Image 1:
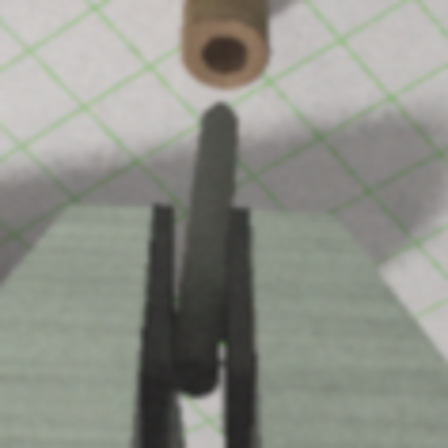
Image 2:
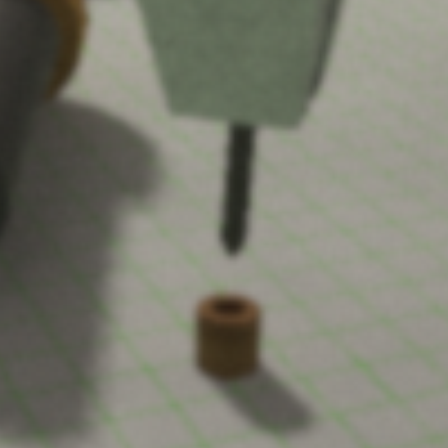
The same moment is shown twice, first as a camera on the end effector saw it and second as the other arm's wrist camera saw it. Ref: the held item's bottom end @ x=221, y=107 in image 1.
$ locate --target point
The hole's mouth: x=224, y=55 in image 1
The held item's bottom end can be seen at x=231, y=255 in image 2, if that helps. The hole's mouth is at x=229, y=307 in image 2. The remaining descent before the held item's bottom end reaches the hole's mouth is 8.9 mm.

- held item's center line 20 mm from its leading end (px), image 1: x=206, y=252
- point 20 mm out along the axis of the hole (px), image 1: x=222, y=185
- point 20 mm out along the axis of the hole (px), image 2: x=234, y=187
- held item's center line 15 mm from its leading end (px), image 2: x=240, y=161
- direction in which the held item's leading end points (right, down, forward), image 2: [-0.05, 0.93, 0.37]
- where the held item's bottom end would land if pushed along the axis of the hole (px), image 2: x=229, y=307
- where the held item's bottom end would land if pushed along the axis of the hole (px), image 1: x=222, y=54
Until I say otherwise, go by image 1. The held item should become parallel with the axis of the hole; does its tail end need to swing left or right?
right
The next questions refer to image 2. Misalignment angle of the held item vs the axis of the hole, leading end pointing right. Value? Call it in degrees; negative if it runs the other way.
-2
